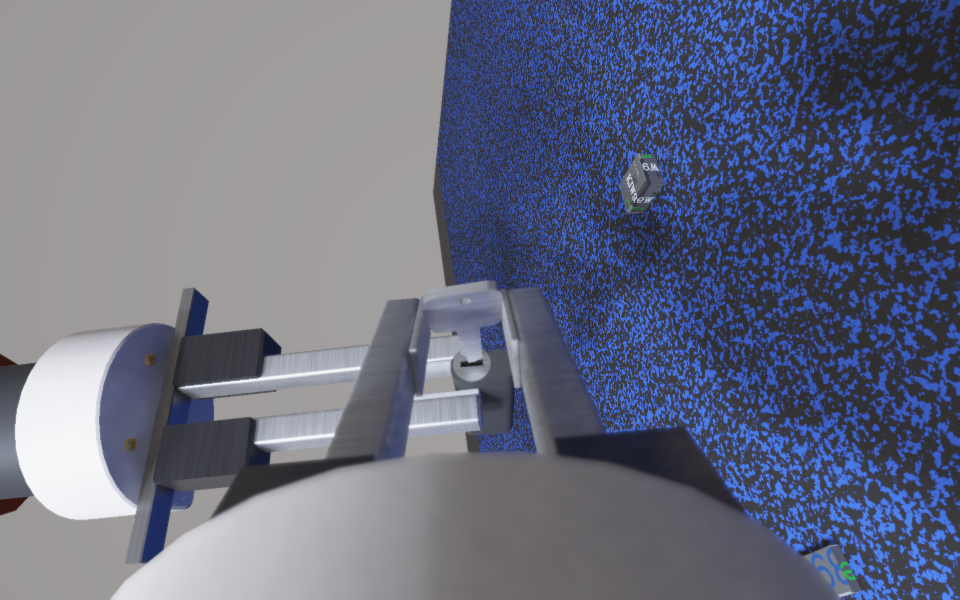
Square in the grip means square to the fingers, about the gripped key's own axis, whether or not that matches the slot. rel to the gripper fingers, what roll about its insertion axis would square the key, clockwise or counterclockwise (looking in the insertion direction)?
clockwise

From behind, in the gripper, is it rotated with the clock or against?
against

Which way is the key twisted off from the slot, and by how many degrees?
Counterclockwise, 4.2°

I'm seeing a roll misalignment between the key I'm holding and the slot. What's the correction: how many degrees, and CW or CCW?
4.2° CW
